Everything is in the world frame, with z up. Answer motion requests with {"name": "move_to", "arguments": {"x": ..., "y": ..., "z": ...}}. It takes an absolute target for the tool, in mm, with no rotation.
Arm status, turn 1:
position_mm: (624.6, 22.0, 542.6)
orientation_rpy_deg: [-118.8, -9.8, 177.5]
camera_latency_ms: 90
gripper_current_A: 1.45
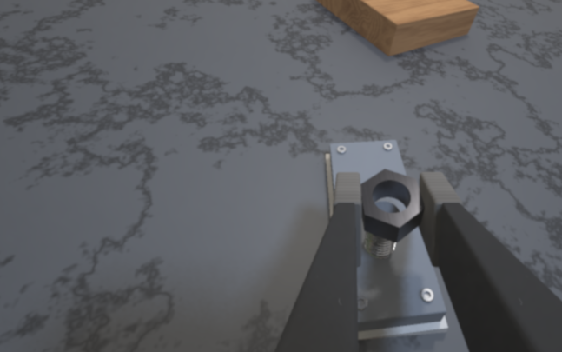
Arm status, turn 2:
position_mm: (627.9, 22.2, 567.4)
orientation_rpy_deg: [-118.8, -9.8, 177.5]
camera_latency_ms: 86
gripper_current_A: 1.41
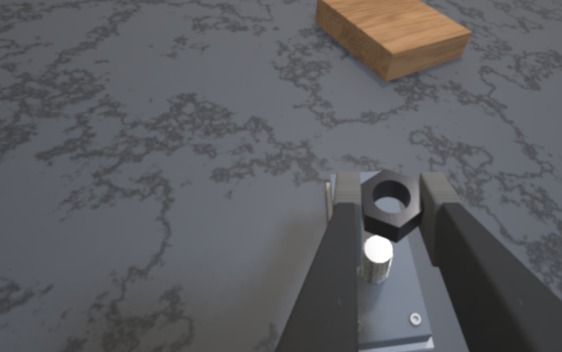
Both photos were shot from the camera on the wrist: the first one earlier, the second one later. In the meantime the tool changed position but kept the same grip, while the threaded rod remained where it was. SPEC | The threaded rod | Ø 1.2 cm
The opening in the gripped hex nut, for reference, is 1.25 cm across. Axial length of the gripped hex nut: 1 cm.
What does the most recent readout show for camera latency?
86 ms

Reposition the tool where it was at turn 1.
{"name": "move_to", "arguments": {"x": 624.6, "y": 22.0, "z": 542.6}}

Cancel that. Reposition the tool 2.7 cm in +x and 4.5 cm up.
{"name": "move_to", "arguments": {"x": 654.9, "y": 22.2, "z": 612.4}}
